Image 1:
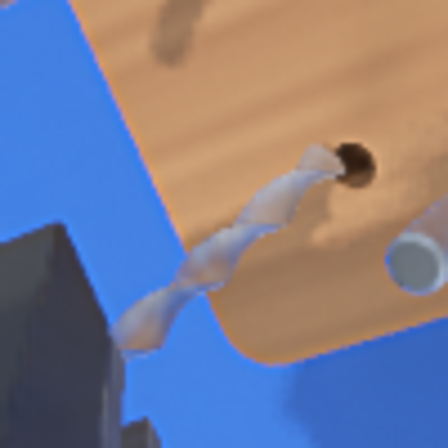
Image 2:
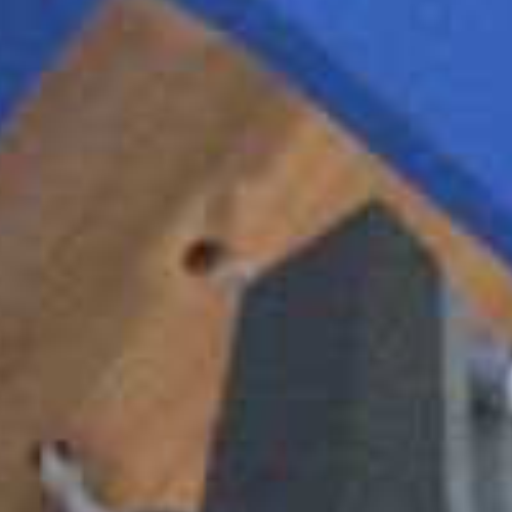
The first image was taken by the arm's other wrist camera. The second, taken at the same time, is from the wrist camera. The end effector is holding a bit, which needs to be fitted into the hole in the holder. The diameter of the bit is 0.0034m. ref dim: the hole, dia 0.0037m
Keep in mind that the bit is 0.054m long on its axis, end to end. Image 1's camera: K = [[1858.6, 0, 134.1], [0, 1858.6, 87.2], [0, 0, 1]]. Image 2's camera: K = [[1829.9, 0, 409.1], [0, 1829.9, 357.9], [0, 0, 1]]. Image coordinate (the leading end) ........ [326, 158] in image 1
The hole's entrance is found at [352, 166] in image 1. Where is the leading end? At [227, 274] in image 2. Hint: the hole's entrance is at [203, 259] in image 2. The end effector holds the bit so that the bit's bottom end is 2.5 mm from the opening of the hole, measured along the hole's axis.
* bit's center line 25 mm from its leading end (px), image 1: [145, 327]
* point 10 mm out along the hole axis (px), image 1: [297, 207]
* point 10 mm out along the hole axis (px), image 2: [243, 297]
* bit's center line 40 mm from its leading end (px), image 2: [430, 353]
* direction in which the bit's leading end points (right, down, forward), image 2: [-0.46, -0.18, 0.87]
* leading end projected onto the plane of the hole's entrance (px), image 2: [217, 265]
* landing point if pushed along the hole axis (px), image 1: [340, 149]
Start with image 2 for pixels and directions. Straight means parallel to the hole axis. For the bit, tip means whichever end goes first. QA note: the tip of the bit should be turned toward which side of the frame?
Right
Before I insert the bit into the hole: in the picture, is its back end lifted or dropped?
Lifted
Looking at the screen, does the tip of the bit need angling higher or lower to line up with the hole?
Higher
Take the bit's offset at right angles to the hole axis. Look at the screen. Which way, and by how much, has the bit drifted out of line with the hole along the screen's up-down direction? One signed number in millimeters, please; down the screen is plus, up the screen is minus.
+0.8 mm
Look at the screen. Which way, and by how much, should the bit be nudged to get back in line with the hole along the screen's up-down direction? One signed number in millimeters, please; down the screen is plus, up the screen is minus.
-0.8 mm
